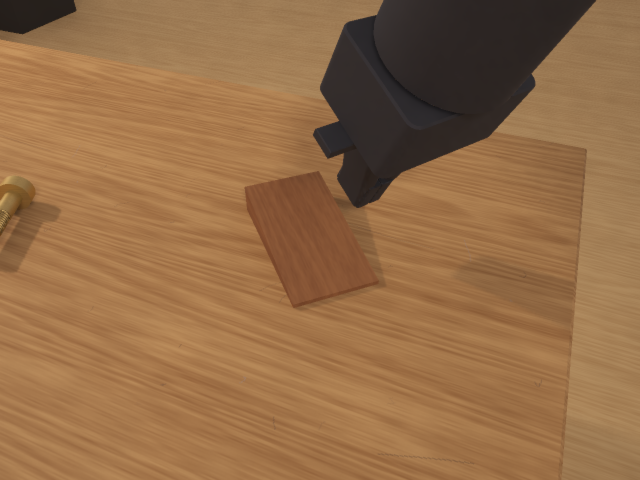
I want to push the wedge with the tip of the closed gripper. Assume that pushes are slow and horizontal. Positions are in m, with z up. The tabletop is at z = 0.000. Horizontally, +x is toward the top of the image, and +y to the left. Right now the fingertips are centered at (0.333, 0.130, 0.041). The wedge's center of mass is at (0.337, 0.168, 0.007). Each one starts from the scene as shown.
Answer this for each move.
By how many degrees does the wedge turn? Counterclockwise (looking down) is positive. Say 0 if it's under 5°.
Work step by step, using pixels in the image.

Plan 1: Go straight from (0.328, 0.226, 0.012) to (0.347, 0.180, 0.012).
Center of mass: (300, 224)
Path: (212, 227) to (283, 210)
Looking along the push, its line passes 0.014 m left of the center of mass.
Pushing on the left turns it clockwise.
Answer: -9

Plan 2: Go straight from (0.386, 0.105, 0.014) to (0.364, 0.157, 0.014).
Center of mass: (300, 224)
Path: (386, 176) to (316, 193)
Looking along the push, its line passes 0.021 m right of the center of mass.
Pushing on the right turns it counterclockwise.
Answer: 14

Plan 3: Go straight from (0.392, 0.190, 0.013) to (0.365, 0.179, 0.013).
Center of mass: (300, 224)
Path: (273, 172) to (285, 194)
Looking along the push, its line passes 0.001 m right of the center of mass.
That leaves almost no lever to turn it.
Answer: 0

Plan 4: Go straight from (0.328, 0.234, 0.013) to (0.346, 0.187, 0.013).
Center of mass: (300, 224)
Path: (201, 227) to (272, 210)
Looking along the push, its line passes 0.015 m left of the center of mass.
Pushing on the left turns it clockwise.
Answer: -9

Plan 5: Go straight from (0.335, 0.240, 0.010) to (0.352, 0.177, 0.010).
Center of mass: (300, 224)
Path: (194, 222) to (288, 207)
Looking along the push, its line passes 0.017 m left of the center of mass.
Pushing on the left turns it clockwise.
Answer: -19

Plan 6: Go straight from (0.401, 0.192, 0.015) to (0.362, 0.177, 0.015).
Center of mass: (300, 224)
Path: (270, 163) to (288, 193)
The line of the push goes through the center of mass.
That leaves almost no lever to turn it.
Answer: 0
